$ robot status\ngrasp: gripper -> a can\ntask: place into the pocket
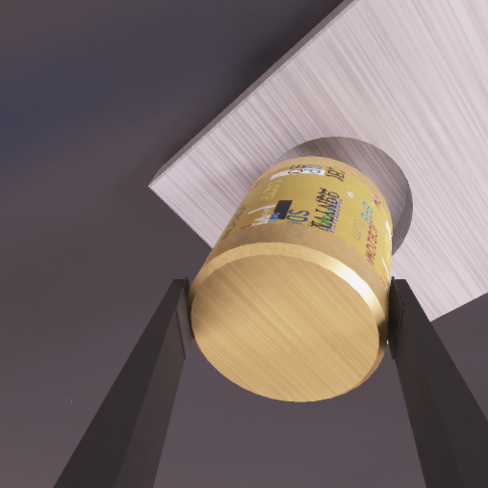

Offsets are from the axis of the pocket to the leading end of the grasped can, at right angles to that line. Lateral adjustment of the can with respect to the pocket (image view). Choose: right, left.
Right

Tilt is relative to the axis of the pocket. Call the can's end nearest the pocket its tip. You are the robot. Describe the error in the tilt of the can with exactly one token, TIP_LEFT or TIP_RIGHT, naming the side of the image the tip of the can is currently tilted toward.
TIP_RIGHT

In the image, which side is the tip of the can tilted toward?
Right

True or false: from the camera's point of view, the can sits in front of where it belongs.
True

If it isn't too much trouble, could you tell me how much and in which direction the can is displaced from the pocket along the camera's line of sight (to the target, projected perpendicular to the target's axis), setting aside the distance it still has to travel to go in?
2 mm toward the camera
